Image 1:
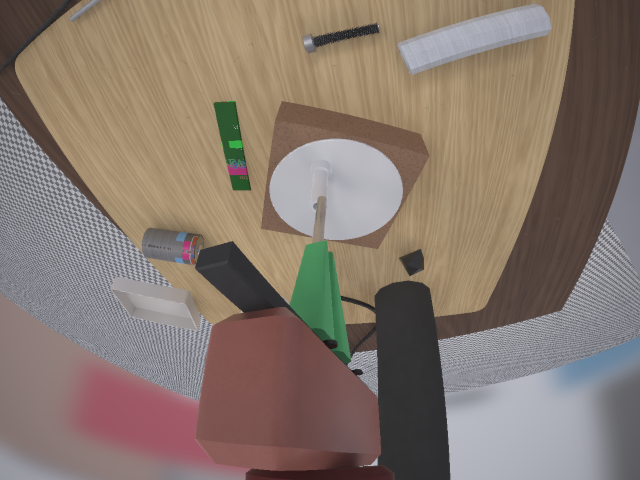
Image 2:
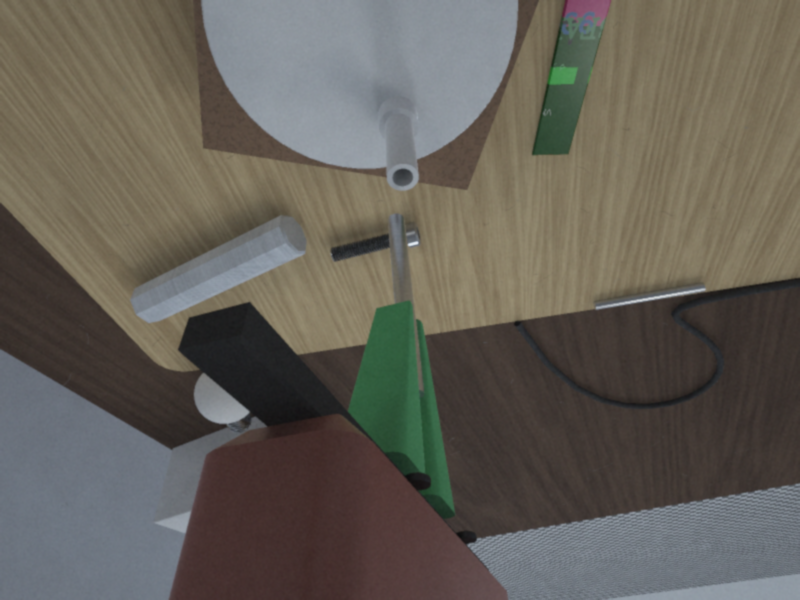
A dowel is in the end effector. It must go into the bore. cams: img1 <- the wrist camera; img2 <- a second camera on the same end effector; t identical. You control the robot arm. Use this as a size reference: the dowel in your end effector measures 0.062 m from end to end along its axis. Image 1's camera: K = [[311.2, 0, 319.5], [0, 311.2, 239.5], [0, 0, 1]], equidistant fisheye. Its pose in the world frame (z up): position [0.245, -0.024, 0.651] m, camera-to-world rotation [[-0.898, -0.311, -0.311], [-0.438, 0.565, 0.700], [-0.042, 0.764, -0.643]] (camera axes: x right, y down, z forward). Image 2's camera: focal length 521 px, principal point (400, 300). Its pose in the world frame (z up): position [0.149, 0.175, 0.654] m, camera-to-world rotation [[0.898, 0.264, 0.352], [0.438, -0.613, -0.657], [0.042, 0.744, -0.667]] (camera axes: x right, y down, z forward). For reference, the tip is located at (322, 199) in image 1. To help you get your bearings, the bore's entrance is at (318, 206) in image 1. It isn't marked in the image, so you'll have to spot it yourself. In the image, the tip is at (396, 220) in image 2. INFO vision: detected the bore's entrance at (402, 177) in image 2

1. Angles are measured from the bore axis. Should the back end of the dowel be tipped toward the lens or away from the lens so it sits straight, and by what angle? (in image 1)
Away from the lens, 3°

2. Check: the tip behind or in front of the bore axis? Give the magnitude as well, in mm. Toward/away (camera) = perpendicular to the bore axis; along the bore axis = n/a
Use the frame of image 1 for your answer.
In front, 11.5 mm

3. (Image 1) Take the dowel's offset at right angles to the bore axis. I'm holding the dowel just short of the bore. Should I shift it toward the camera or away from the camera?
I should shift it away from the camera.

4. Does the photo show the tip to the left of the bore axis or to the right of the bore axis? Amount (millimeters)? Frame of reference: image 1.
Right, 1.9 mm

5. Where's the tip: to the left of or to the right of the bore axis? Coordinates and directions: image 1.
Right

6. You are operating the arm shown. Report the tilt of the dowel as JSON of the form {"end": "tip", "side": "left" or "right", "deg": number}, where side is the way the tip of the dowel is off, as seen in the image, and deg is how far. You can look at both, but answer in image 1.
{"end": "tip", "side": "right", "deg": 2}

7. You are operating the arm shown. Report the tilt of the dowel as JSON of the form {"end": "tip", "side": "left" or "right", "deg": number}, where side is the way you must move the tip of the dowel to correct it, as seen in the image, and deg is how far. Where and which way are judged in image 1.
{"end": "tip", "side": "left", "deg": 2}
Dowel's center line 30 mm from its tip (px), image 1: (318, 239)
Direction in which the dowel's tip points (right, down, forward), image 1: [0.07, -0.73, 0.68]
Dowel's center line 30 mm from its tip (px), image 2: (403, 293)
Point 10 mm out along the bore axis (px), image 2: (404, 197)
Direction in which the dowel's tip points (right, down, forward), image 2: [-0.07, -0.78, 0.63]
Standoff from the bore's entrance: 6.3 mm
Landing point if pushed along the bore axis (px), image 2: (395, 207)
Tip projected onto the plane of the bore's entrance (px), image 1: (322, 192)
